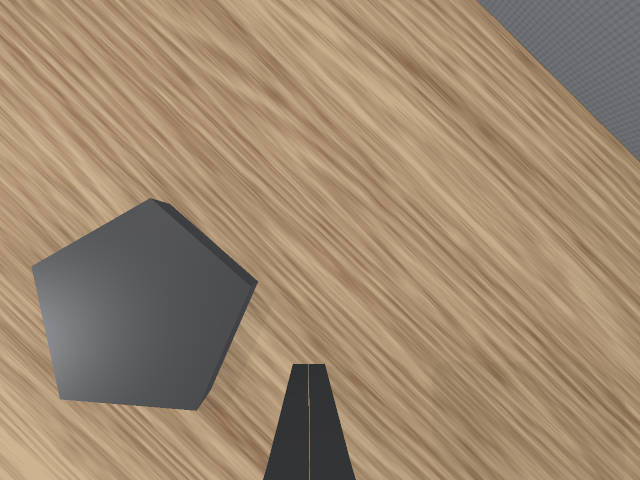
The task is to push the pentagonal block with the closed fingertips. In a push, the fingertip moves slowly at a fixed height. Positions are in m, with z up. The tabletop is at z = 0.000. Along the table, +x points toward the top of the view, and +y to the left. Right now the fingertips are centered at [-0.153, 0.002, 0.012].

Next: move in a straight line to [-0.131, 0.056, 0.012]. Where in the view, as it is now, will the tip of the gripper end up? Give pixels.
[170, 316]

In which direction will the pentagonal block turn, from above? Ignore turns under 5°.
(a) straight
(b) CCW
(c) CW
a
